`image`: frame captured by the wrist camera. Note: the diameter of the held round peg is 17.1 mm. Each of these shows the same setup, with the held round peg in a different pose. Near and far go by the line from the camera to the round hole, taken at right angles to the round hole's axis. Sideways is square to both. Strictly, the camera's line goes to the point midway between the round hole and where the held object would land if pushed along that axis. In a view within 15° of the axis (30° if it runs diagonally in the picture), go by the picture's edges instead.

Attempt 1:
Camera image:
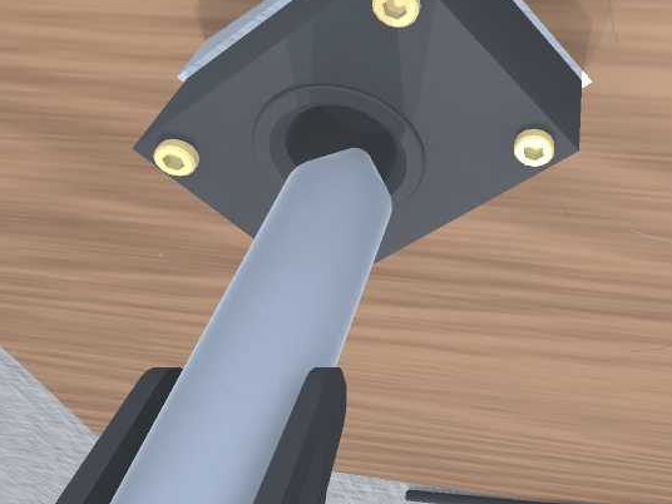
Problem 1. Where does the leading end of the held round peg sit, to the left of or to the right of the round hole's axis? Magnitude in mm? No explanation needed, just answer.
Right, 3 mm
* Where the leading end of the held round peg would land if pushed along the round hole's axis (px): (357, 157)

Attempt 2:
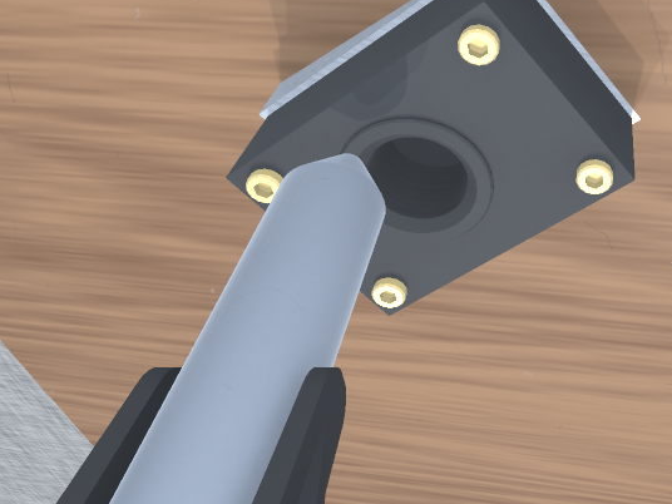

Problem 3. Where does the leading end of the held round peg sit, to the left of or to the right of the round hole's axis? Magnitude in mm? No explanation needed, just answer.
Left, 12 mm

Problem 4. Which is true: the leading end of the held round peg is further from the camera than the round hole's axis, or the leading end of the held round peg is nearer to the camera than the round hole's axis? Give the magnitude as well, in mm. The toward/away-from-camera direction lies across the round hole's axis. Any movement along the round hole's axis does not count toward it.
Nearer, 6 mm
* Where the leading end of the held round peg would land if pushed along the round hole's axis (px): (360, 140)

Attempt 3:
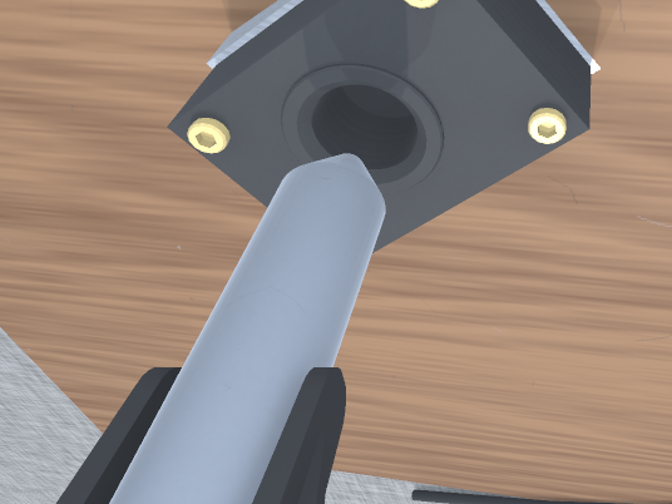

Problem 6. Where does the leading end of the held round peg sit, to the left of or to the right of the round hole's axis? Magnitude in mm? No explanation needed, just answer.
0 mm

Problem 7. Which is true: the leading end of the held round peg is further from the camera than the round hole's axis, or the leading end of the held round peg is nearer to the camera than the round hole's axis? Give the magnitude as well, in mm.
0 mm
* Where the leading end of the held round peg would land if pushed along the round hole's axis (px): (362, 135)

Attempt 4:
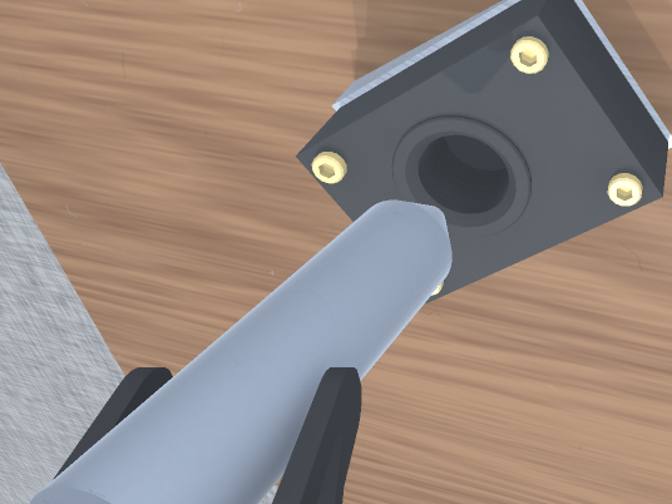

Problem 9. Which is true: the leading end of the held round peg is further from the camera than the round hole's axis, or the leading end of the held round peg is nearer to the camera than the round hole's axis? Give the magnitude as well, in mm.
Nearer, 6 mm
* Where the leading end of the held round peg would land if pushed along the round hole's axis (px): (466, 156)

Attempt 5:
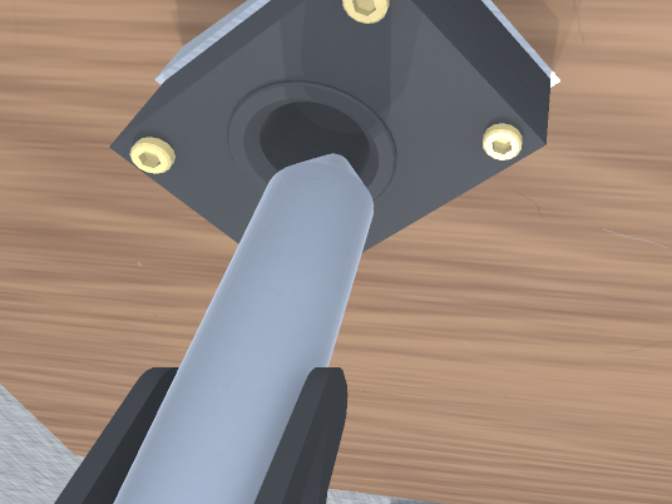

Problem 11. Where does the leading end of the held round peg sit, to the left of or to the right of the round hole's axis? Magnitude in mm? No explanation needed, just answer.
Right, 4 mm

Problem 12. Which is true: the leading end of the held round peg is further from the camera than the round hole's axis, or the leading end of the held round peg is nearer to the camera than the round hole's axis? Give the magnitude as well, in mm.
Nearer, 3 mm
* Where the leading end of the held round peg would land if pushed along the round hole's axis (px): (340, 151)
